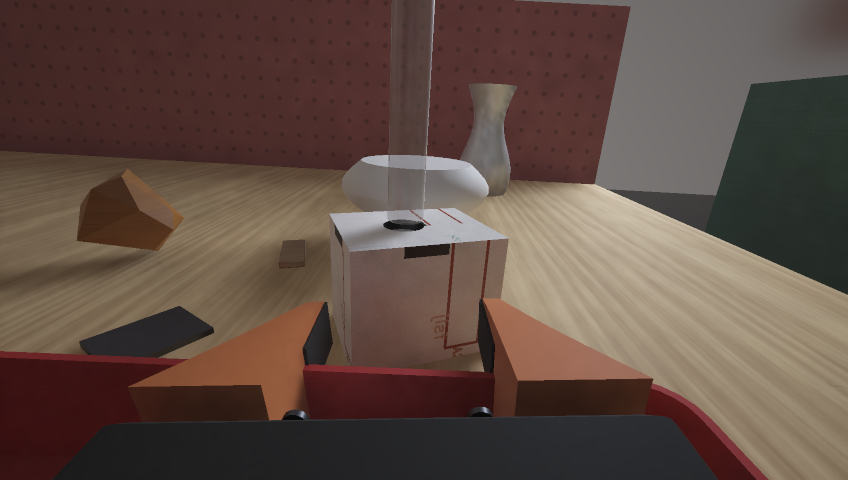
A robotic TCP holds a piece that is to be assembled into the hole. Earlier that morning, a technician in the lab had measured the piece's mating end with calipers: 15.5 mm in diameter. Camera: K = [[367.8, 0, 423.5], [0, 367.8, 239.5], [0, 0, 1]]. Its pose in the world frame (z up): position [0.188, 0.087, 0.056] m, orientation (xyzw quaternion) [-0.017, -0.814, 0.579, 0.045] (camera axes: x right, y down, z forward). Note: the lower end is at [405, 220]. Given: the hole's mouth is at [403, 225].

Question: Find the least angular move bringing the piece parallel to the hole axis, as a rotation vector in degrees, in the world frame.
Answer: [0, 0, 0]
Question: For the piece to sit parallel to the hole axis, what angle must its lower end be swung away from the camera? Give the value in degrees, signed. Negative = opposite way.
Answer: 0
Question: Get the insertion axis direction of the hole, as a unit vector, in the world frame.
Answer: [0.00, 0.00, -1.00]
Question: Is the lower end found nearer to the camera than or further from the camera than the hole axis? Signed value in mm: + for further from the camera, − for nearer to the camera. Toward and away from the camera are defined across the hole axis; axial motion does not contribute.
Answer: -0.5
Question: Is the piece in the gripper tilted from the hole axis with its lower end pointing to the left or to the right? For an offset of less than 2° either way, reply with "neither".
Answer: neither
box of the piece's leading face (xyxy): [389, 215, 421, 224]
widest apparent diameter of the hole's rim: 41 px
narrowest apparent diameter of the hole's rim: 12 px
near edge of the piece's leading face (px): [405, 224]
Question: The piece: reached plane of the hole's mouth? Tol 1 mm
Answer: no
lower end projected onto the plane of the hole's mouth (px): [405, 225]
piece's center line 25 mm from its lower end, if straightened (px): [407, 161]
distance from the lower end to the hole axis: 0.8 mm
